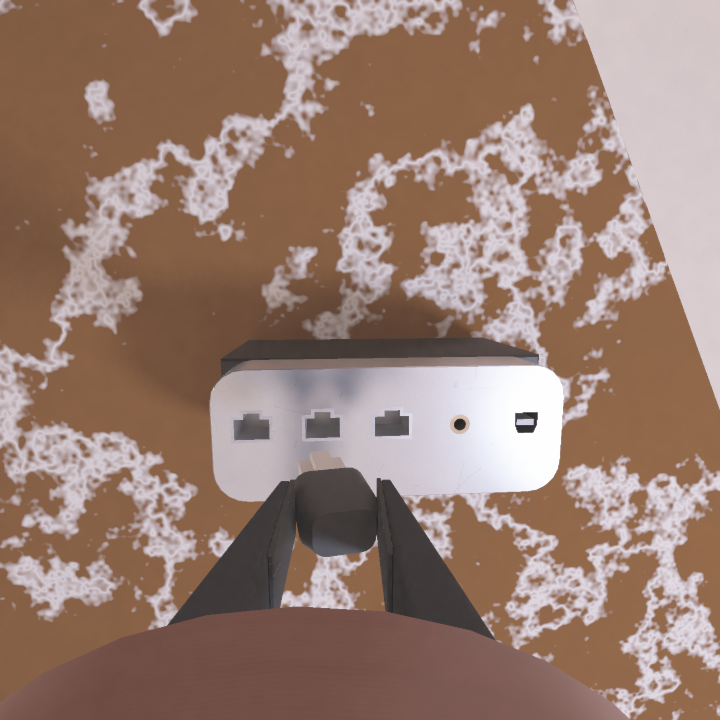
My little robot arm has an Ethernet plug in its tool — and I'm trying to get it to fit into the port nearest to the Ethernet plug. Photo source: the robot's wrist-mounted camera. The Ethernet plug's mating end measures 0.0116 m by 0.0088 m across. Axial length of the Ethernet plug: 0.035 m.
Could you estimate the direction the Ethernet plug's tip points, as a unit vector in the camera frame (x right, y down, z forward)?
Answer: [-0.24, -0.14, 0.96]
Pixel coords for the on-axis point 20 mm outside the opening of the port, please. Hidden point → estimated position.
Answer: (322, 447)
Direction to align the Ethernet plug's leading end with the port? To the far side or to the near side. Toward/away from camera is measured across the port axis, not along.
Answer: near side
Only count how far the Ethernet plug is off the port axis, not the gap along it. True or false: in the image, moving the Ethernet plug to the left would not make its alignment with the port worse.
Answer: False
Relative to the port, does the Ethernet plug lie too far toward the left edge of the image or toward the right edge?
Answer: It lies too far toward the left edge.
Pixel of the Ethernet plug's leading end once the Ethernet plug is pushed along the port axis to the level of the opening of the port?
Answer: (320, 430)
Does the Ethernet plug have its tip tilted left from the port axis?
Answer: yes
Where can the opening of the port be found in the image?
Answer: (322, 427)
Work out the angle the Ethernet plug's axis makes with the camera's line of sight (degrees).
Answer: 23
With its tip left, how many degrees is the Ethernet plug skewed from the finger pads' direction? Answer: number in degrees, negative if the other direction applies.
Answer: 12
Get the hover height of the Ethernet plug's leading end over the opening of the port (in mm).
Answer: 36
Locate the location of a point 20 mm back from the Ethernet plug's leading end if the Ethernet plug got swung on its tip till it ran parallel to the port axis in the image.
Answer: (318, 503)
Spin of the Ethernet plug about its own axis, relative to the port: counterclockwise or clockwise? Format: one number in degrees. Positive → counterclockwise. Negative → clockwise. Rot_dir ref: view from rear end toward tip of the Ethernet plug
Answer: 0
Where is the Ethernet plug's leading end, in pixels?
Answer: (319, 469)
